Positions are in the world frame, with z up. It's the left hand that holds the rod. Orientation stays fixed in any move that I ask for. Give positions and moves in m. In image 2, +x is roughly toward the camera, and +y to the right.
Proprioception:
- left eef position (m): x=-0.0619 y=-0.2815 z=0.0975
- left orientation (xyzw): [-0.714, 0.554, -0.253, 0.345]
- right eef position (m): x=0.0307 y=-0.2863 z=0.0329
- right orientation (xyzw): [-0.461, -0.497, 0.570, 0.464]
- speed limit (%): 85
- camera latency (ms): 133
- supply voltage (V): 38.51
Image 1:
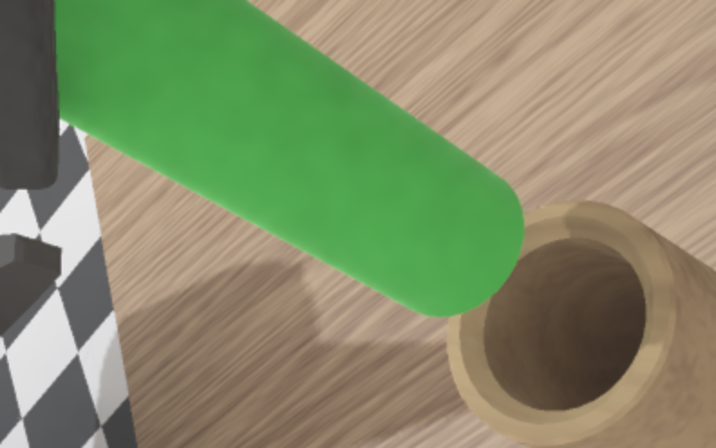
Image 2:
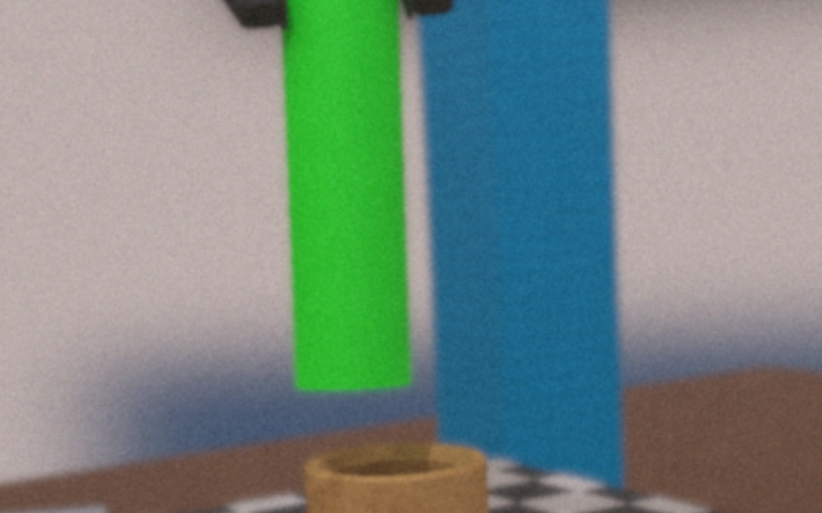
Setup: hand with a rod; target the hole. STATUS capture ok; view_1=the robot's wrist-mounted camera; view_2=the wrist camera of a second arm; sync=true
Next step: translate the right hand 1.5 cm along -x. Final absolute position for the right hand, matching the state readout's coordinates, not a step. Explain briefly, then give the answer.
Now at x=0.0307 y=-0.2863 z=0.0329
Move by x=-0.0150 y=0.0000 z=0.0000
x: 0.0307 - 0.0150 = 0.0157
y: -0.2863 + 0.0000 = -0.2863
z: 0.0329 + 0.0000 = 0.0329
=> x=0.0157 y=-0.2863 z=0.0329
